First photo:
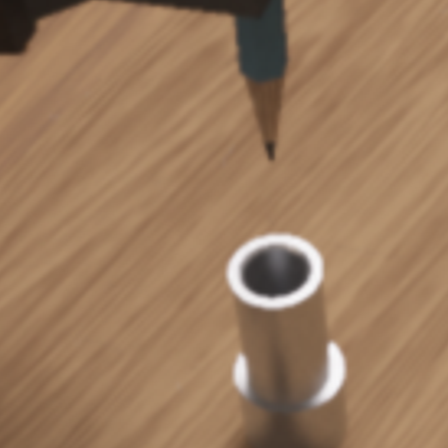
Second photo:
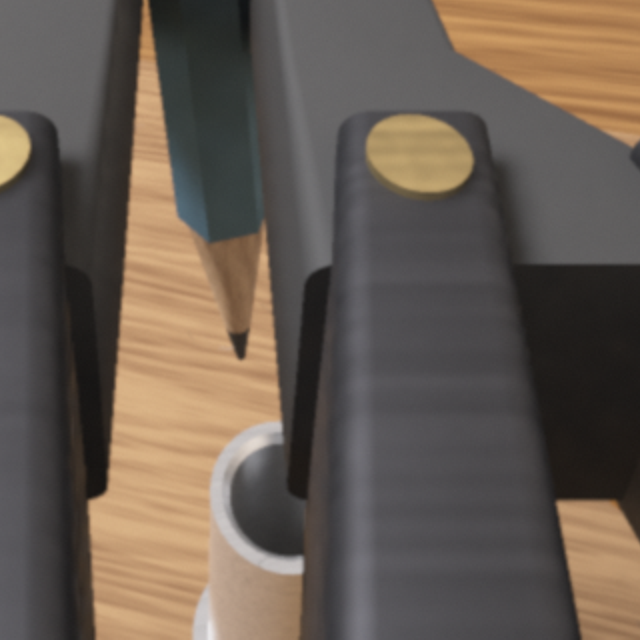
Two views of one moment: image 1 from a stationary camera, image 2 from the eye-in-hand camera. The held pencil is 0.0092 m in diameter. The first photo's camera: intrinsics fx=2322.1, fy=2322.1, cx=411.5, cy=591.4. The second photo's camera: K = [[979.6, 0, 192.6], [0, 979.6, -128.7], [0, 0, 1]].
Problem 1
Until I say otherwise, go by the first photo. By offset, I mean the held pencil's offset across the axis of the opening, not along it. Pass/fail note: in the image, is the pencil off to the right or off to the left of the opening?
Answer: Off to the right
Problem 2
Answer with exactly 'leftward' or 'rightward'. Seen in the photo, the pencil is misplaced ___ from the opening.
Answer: rightward
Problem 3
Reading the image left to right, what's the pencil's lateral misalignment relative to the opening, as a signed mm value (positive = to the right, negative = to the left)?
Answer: +2 mm
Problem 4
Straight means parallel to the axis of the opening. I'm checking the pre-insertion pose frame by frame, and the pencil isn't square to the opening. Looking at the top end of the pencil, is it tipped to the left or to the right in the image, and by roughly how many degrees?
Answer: To the right, about 2°
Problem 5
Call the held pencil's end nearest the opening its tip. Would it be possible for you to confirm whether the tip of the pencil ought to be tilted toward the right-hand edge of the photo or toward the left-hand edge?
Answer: It ought to be tilted toward the right-hand edge.
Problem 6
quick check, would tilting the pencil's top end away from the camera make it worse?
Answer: yes
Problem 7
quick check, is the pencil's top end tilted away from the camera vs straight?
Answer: yes
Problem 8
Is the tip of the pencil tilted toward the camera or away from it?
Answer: toward
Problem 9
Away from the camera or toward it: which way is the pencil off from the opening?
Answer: away
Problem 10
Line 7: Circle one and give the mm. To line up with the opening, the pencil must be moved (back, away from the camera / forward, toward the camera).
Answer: Forward, toward the camera, 5 mm
